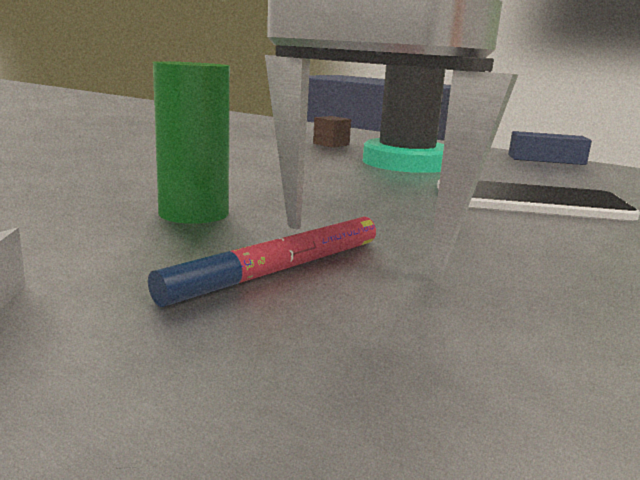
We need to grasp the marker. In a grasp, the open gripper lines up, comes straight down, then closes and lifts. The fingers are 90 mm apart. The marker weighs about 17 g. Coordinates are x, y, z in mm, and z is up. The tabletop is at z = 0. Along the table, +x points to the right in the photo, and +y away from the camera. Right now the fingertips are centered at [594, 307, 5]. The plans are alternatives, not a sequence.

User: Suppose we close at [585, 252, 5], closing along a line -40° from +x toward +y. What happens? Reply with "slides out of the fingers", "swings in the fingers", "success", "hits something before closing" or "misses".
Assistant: hits something before closing

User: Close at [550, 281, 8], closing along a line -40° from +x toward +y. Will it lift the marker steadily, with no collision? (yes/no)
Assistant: yes

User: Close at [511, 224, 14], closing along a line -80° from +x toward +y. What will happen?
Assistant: It slips out of the fingers as they lift.

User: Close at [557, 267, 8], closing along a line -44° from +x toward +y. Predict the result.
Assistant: It's held firmly, and lifts cleanly.

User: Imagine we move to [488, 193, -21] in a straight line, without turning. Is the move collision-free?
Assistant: No.

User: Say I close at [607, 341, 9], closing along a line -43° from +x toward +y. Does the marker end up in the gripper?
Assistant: No.

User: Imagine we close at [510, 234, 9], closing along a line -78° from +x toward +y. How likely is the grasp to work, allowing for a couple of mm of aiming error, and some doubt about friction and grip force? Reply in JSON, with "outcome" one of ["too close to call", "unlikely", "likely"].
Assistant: {"outcome": "unlikely"}

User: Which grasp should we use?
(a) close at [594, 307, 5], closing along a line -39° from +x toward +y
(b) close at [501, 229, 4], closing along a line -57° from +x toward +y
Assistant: (a)
